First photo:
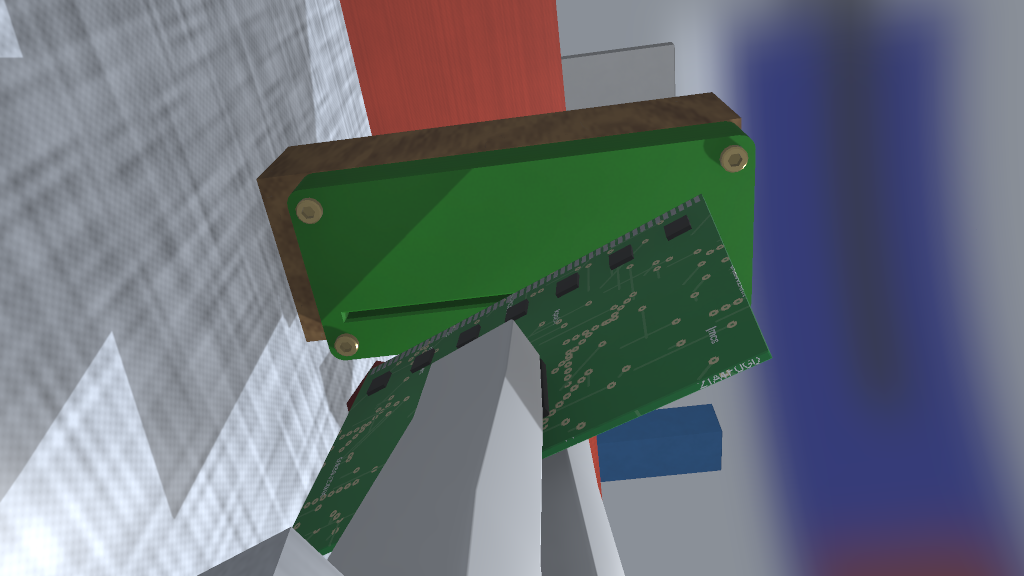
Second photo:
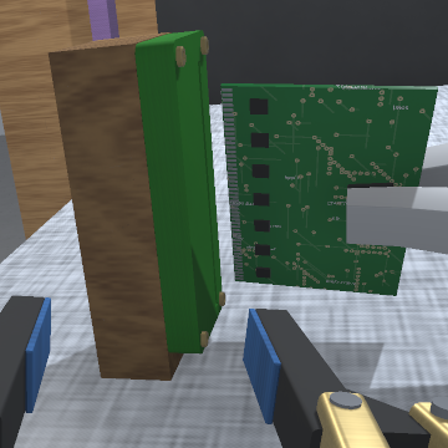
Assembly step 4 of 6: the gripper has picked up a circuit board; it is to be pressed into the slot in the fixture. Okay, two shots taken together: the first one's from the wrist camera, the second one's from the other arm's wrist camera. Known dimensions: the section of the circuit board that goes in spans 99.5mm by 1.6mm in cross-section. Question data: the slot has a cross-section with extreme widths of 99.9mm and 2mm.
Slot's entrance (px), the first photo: (525, 296)
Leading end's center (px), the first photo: (523, 291)
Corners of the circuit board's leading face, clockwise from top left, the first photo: (377, 365), (691, 198), (694, 204), (380, 369)
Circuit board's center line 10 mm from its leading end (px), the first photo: (519, 309)
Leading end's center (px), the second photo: (228, 195)
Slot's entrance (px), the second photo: (208, 192)
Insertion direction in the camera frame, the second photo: [-0.96, -0.02, 0.29]
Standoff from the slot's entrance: 10 mm
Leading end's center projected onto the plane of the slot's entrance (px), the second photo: (205, 196)
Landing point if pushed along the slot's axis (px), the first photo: (522, 274)
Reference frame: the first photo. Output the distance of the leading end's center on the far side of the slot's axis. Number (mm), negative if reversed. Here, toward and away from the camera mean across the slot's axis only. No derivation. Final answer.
-7
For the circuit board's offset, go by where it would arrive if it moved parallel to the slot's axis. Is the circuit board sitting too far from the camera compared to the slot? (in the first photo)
No
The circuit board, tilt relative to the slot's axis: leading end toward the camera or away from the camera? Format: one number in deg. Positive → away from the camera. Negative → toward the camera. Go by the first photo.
1
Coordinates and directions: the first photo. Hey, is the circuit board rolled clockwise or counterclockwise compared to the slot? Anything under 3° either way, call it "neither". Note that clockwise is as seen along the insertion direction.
Counterclockwise
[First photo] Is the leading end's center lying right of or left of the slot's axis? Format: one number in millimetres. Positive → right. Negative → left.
0
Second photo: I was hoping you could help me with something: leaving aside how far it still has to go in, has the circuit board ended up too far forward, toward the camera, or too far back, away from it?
forward
